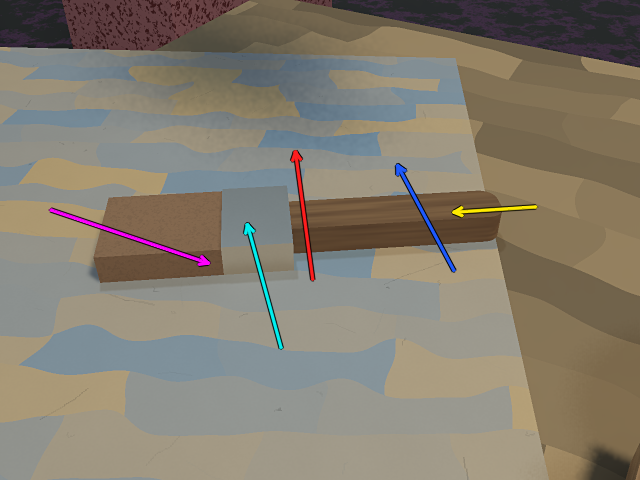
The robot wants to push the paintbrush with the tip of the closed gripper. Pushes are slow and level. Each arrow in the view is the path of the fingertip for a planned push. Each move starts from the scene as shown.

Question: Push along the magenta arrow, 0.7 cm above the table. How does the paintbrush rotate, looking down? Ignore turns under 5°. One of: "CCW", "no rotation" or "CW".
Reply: CCW

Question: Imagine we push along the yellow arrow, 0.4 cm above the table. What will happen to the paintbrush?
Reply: It slides along with almost no turn.

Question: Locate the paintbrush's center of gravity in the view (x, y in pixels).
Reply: (278, 227)
